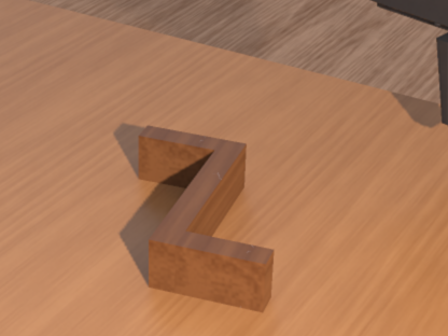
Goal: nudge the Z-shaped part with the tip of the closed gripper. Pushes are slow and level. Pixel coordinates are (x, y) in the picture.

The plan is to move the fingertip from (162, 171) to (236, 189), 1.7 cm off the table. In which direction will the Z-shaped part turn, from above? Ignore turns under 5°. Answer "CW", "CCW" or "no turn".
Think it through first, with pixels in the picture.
In the picture, it goes mostly right.
The center of mass is at (200, 211).
The push's line passes above the center of mass.
Pushing right, above the center of mass, turns it clockwise.
Answer: CW
